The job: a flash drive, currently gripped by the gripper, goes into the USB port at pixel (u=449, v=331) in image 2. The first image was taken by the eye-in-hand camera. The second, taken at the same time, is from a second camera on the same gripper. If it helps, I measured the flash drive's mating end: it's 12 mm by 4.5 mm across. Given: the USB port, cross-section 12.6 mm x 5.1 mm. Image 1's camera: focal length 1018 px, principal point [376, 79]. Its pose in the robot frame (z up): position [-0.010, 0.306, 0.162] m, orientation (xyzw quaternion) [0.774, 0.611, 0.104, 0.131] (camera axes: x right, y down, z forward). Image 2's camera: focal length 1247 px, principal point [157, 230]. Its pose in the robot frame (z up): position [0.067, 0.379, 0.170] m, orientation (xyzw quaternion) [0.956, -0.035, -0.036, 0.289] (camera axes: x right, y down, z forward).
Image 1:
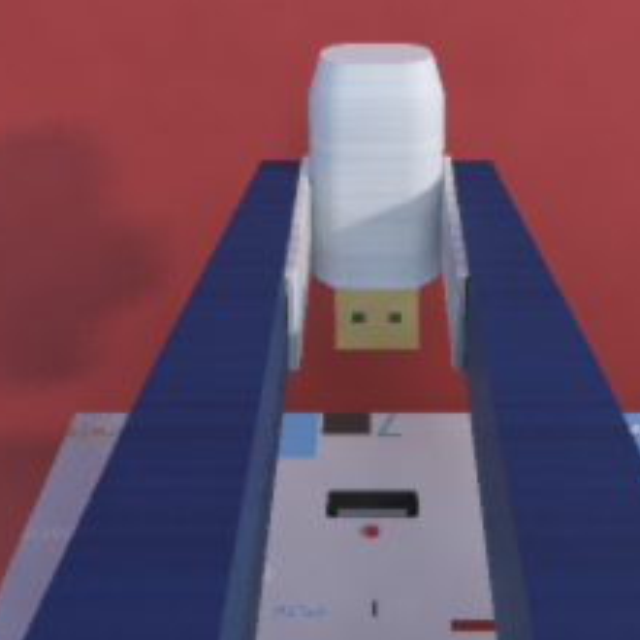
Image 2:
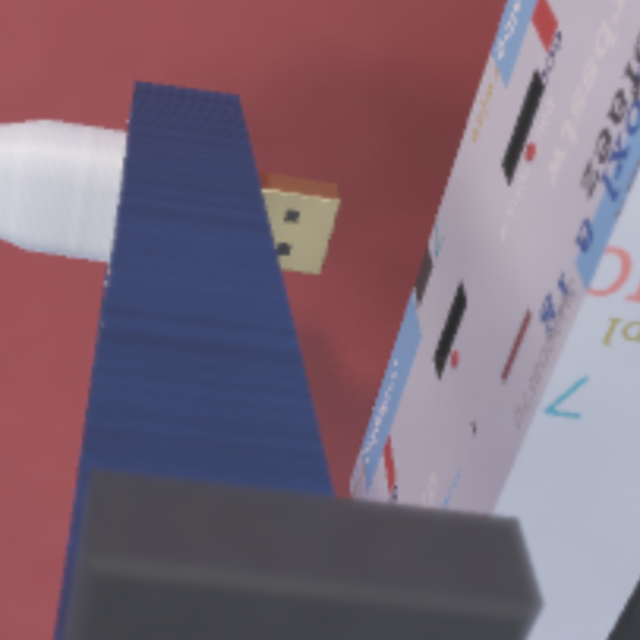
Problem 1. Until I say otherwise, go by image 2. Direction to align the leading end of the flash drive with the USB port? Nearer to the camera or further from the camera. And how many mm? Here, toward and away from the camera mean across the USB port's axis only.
14.3 mm nearer

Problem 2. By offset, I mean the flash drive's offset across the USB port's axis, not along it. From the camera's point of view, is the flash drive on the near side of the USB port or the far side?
The far side.

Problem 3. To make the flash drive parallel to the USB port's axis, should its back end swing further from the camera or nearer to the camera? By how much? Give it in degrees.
0 deg

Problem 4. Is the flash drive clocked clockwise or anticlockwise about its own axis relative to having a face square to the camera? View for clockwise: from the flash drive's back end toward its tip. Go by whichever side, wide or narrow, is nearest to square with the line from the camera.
clockwise

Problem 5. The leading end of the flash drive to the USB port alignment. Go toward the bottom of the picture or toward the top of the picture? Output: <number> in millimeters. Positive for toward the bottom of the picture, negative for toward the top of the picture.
+10.4

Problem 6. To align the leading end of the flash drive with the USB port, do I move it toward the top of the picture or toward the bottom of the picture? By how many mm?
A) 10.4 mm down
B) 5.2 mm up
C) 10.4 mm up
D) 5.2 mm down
A
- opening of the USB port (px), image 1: [372, 503]
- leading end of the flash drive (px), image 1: [376, 342]
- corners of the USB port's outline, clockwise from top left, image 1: [327, 490], [417, 490], [419, 517], [325, 517]
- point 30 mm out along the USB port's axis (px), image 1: [372, 312]
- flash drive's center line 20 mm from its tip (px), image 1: [376, 221]
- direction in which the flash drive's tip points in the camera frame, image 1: [0.00, 0.94, 0.33]
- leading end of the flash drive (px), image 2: [329, 229]
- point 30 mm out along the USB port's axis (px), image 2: [206, 295]
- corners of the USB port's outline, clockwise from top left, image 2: [461, 277], [467, 303], [438, 383], [433, 357]
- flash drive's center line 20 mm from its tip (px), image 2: [180, 207]
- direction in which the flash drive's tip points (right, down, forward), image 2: [0.99, 0.15, 0.04]
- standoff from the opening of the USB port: 13.8 mm
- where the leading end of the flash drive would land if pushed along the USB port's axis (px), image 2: [431, 245]
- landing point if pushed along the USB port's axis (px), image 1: [376, 419]
